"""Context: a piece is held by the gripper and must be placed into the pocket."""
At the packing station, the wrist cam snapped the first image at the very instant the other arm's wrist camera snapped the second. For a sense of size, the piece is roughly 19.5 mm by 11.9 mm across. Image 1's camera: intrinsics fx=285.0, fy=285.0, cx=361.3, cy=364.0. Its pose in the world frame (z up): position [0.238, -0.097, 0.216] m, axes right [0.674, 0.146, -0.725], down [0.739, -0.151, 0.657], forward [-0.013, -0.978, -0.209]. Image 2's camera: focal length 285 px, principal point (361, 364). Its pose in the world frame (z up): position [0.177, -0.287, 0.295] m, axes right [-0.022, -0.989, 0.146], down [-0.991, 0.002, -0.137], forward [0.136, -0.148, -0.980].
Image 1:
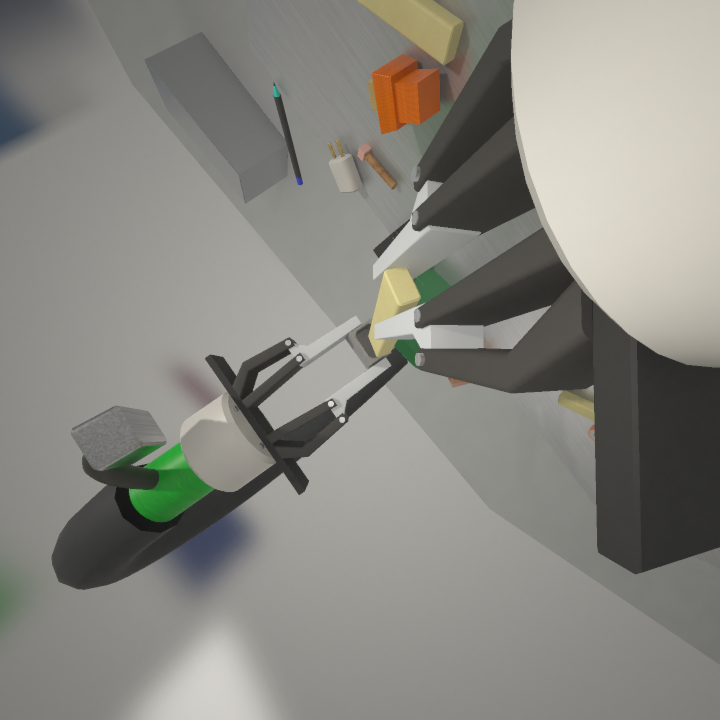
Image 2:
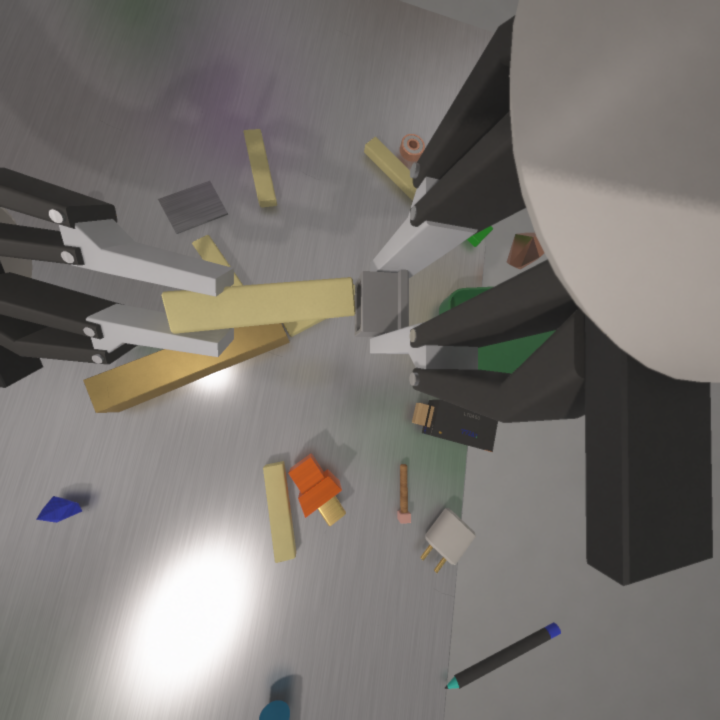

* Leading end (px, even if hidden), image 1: (379, 344)
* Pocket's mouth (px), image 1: (372, 340)
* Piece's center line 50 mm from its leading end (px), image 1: (389, 317)
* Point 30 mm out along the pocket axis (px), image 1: (379, 331)
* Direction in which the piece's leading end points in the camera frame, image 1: [-0.06, 0.24, 0.97]
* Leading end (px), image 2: (352, 296)
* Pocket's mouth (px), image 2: (357, 306)
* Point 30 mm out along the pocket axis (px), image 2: (299, 303)
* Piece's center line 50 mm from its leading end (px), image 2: (254, 305)
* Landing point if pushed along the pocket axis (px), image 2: (357, 296)
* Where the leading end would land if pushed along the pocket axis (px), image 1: (378, 344)
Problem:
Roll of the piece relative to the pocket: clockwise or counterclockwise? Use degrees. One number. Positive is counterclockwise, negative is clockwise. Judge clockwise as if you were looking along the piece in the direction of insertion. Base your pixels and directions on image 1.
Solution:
-15
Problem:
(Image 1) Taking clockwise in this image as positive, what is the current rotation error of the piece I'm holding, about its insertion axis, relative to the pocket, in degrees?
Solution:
+15°
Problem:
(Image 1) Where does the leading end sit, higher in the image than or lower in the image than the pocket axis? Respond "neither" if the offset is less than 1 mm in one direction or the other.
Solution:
Lower
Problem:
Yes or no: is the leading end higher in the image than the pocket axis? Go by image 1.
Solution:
No
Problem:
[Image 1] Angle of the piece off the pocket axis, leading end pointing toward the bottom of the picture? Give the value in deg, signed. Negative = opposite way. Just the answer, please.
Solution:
7
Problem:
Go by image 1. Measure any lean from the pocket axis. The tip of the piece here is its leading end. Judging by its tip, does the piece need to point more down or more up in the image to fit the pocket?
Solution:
up
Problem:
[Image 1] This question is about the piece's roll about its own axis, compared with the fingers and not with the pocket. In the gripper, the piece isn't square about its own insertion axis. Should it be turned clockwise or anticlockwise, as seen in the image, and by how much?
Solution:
clockwise, 19°
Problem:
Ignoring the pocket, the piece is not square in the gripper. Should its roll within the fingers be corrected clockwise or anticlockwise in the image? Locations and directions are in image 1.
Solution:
Clockwise
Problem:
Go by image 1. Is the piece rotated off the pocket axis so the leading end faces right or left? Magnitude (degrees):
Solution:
Right, 3°
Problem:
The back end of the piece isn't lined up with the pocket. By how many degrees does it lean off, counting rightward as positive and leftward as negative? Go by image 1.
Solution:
-3°
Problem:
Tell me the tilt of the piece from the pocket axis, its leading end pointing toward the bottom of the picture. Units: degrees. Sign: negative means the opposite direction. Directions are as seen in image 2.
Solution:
-8
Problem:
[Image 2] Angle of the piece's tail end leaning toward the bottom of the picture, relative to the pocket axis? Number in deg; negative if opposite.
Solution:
8
